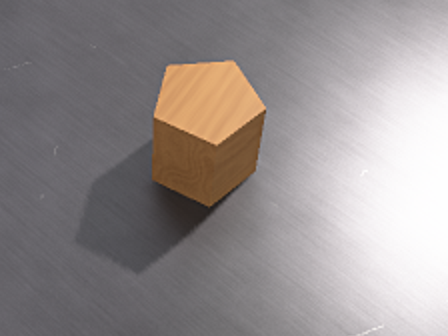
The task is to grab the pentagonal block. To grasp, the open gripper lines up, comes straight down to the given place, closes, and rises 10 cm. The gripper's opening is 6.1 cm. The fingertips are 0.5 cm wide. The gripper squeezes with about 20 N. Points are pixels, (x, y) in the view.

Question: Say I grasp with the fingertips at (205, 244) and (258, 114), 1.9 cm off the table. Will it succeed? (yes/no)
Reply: no
